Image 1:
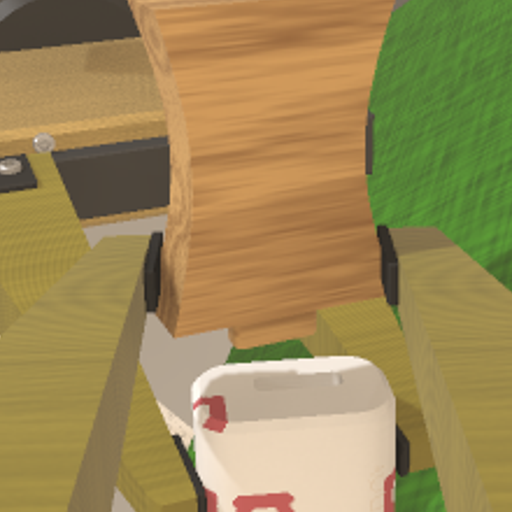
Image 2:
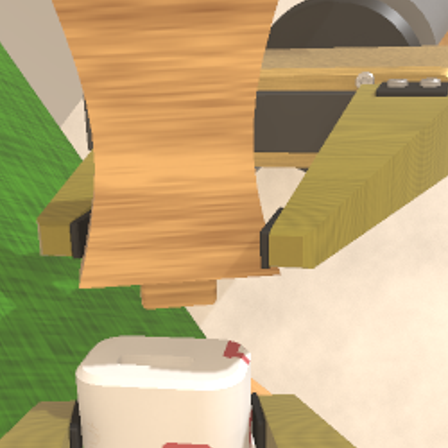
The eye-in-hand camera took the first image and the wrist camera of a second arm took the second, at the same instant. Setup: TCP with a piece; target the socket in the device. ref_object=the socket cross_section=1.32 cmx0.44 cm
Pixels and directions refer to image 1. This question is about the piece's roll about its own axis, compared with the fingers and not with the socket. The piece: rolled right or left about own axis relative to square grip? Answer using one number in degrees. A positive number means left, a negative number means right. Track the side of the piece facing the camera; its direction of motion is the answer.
-21.9

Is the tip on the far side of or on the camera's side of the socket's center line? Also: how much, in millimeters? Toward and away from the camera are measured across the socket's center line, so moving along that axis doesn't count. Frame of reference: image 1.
4.0 mm to the camera's side

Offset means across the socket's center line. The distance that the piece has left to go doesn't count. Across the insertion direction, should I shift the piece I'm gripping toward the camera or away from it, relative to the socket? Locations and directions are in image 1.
I should shift it away from the camera.

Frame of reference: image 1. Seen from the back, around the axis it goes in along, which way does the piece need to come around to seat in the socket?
Clockwise

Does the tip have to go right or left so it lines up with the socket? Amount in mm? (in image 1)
3.5 mm right

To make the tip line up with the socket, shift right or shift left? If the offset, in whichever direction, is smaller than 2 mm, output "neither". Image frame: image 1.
right
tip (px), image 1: (273, 336)
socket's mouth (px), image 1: (298, 381)
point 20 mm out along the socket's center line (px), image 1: (295, 255)
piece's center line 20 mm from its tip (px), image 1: (269, 203)
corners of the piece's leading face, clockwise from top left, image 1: (228, 339), (306, 323), (317, 333), (237, 350)
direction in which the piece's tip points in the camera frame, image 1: [0.02, 0.94, 0.35]
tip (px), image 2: (179, 303)
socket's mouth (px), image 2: (155, 360)
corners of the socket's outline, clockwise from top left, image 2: (121, 354), (195, 357), (190, 367), (114, 364)
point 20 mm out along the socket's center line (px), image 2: (148, 247)
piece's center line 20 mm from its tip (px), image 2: (173, 185)
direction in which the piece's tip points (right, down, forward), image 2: [0.04, 0.91, 0.42]
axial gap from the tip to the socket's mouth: 9.3 mm
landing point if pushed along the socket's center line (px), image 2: (181, 353)
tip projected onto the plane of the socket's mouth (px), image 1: (274, 394)

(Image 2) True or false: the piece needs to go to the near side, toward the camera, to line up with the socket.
True

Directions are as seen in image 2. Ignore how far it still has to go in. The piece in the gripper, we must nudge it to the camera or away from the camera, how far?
To the camera, 2.6 mm.
